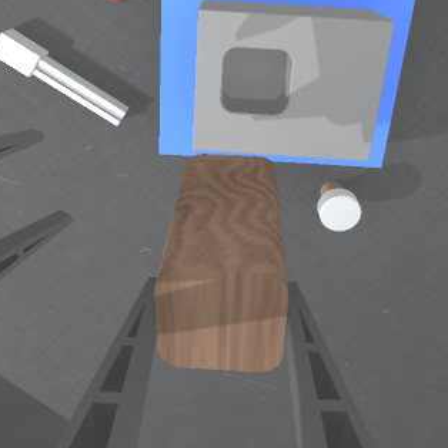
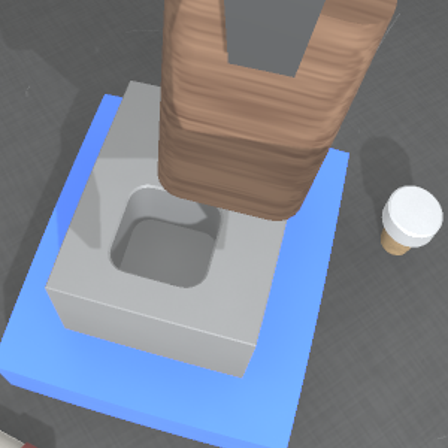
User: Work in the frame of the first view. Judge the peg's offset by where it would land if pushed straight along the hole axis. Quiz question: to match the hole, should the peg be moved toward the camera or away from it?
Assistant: Toward it
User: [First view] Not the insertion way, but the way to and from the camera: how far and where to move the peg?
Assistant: 18.9 mm closer to the camera
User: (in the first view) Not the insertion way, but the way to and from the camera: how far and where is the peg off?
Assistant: 18.9 mm too far from the camera
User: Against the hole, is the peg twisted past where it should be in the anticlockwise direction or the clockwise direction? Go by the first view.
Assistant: anticlockwise
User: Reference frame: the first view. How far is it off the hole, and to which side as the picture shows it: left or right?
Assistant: 14.0 mm to the left
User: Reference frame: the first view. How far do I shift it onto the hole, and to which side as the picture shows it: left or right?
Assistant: 14.0 mm to the right
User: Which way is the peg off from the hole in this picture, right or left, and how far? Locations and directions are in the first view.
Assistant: Left, 14.0 mm
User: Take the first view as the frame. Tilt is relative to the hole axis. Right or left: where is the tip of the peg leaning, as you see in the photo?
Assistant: right
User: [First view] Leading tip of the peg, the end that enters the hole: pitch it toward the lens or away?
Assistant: Away
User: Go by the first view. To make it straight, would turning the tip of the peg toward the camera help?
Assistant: No
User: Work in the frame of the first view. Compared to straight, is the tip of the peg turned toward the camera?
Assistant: Yes
